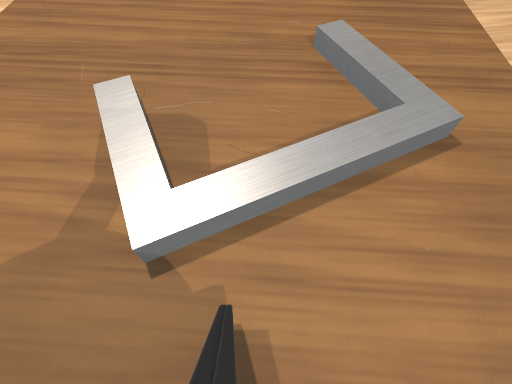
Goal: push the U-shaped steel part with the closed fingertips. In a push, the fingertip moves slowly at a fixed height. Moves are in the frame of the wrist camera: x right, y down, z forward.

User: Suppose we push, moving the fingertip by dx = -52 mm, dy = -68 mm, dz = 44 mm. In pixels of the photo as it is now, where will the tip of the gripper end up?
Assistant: [128, 132]

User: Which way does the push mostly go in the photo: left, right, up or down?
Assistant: up

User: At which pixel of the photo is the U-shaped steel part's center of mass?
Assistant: [282, 129]

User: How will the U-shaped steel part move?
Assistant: It slides, and turns clockwise by about 30° (seen from above).
